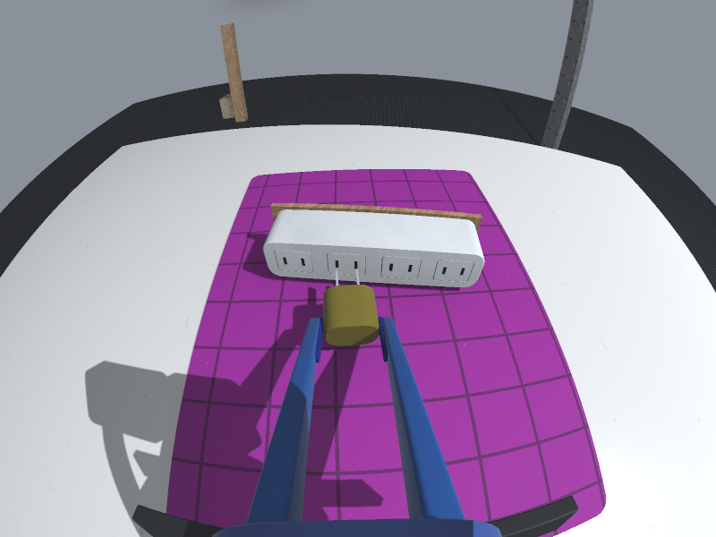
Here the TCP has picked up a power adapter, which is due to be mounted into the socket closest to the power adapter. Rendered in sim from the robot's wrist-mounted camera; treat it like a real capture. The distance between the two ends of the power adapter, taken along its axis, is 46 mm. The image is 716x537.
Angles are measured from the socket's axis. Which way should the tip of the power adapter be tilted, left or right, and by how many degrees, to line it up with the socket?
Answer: Right, 10 degrees
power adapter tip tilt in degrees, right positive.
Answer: -10
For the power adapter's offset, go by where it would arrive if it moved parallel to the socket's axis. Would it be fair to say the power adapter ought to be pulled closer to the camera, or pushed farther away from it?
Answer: pushed
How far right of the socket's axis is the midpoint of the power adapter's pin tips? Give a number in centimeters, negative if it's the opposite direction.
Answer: 0.10
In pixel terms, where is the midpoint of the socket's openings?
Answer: (346, 264)
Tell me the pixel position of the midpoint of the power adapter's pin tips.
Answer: (346, 272)
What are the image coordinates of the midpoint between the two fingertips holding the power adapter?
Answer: (350, 321)
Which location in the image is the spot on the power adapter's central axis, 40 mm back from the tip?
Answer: (351, 326)
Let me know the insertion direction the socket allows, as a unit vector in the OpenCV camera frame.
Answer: [0.08, -0.73, 0.68]
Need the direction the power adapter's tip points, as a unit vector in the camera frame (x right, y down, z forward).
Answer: [-0.08, -0.74, 0.67]
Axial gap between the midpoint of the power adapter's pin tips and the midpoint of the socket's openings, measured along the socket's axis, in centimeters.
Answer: 0.93 cm
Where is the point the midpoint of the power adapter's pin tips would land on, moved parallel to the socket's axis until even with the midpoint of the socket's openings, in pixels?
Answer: (348, 262)
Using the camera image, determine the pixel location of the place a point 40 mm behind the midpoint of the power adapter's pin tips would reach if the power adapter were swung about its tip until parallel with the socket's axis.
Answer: (339, 326)
